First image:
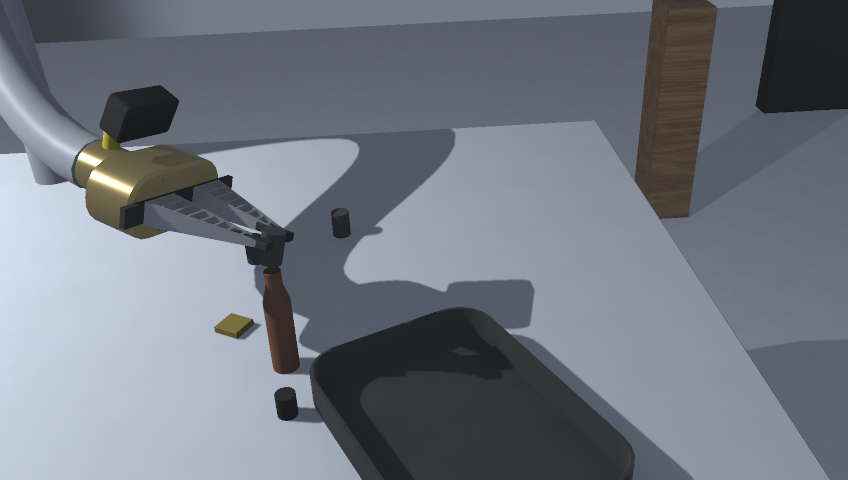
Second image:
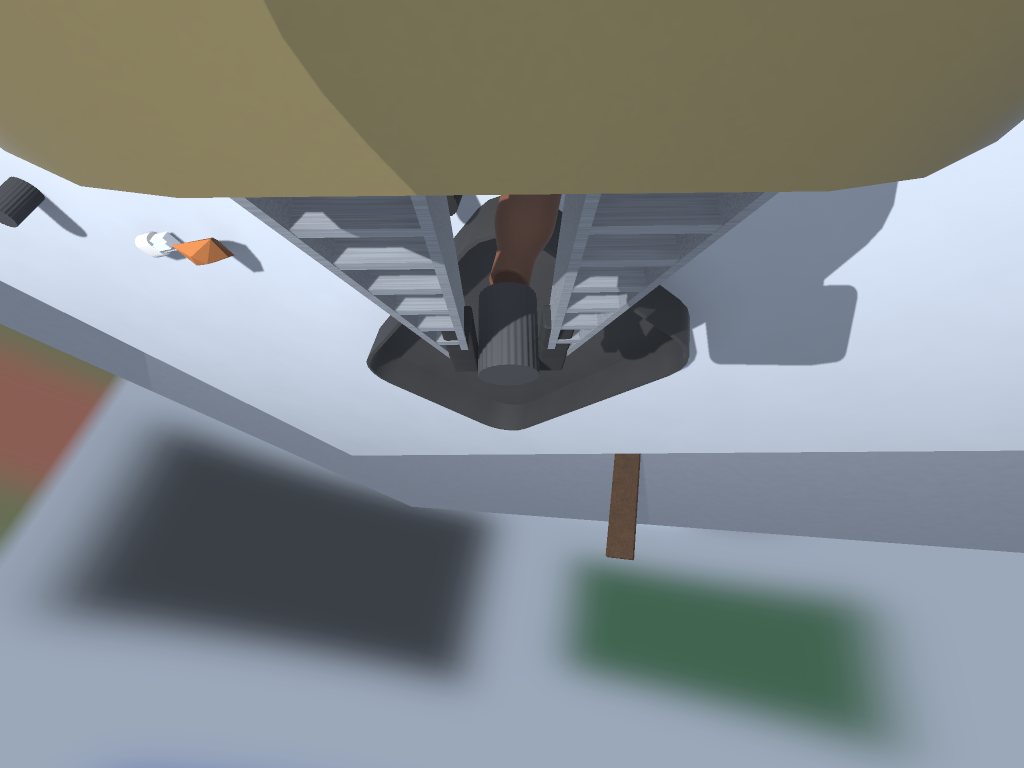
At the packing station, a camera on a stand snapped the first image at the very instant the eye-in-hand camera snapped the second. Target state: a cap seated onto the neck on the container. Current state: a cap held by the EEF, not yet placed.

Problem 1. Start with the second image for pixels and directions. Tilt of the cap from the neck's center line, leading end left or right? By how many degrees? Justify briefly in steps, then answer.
Leading end at (507,297)
20 mm back along its center line: (508,352)
If it were straight, that would be at (495,347)
The difference has a component of 14.5 px right
At about 3.17 px/mm, that's 14.5 / 3.17 = 4.6 mm
Its rear end leans asin(4.6 / 20) = 13° that way, so its leading end points left
So: left, 13°
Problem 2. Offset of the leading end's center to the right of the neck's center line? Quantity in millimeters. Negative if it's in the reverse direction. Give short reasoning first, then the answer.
Leading end at (507,297), neck at (509,283)
Gap along the axis ≈ 7.3 mm
Pushed straight on, it lands at (511,280)
Its miss has a component of 2.2 px right
Scale that way ≈ 2.92 px/mm
Offset = 2.2 / 2.92 = 0.8 mm
So: 0.8
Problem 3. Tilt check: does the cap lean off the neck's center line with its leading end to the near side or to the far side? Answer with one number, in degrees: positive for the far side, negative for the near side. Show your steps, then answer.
If it were straight, the cap would be seen about 52° from end-on
It's seen about 60° from end-on
Its rear end leans 60 - 52 = 8° to the far side, so its leading end points to the near side
So: -8
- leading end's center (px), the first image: (269,261)
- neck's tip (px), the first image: (271,270)
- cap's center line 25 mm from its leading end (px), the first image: (273,233)
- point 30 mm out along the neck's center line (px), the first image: (266,238)
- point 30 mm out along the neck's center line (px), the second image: (490,356)
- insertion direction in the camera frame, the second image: [0.19, -0.87, 0.46]
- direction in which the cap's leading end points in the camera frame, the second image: [-0.02, -0.95, 0.33]
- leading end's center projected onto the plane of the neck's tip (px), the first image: (271,269)
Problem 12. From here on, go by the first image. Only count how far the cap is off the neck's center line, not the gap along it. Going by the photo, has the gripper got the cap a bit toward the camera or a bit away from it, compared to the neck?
A bit away from the camera, 1.7 mm.
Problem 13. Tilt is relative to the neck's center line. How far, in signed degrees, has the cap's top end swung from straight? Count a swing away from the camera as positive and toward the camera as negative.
+3°
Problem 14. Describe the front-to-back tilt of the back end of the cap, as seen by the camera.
Leaning away from the camera
